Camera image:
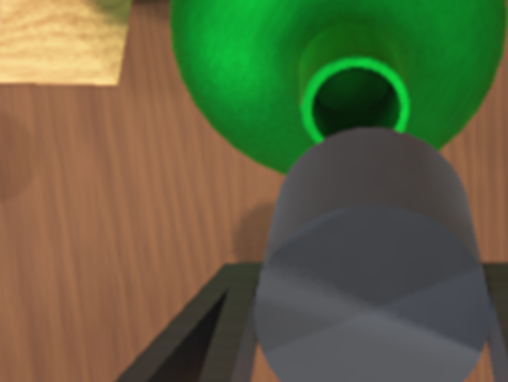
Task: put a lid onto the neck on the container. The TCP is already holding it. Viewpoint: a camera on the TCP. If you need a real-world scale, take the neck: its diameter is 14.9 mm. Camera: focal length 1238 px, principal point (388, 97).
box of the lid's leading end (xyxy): [275, 127, 469, 310]
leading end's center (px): (372, 220)
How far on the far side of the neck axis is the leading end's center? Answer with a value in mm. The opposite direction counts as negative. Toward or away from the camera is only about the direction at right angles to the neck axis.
+0.5
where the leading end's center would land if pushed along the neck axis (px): (353, 113)
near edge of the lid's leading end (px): (356, 128)
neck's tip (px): (356, 109)
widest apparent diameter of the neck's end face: 110 px
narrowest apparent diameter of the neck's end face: 103 px
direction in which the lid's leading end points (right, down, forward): [-0.01, -0.26, 0.96]
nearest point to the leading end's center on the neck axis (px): (376, 215)
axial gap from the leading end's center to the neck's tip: 35.2 mm
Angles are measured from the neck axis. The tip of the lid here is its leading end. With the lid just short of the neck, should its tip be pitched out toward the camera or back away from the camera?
Out toward the camera
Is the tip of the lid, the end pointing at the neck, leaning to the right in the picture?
Yes
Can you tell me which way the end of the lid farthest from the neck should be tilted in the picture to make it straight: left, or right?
Right
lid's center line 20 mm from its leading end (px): (372, 298)
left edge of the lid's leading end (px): (276, 236)
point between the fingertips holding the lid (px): (372, 284)
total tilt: 5°
